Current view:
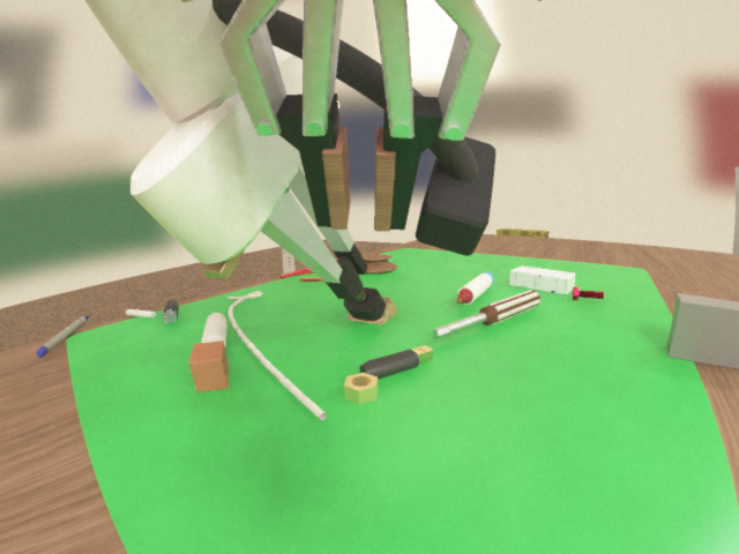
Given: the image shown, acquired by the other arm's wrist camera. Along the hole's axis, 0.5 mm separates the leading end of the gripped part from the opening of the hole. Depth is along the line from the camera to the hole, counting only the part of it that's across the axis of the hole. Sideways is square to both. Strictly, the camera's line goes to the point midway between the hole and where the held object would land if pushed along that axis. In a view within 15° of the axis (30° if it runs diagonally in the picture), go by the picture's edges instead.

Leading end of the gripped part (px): (361, 297)
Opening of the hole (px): (363, 298)
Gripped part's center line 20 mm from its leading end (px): (353, 283)
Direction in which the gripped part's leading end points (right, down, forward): [0.29, 0.62, 0.73]
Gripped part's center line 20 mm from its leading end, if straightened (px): (351, 284)
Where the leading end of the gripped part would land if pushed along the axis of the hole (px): (361, 298)
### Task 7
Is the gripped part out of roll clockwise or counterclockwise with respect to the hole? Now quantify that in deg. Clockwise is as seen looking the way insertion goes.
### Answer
Unclear from this view: probably between 18.0 degrees clockwise and 17.0 degrees counterclockwise. A closer look or another angle would help.
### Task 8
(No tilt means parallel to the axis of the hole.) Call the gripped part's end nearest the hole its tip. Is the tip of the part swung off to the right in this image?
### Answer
No.
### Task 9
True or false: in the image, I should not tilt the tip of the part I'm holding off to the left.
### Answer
True
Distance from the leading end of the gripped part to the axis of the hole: 1.6 mm
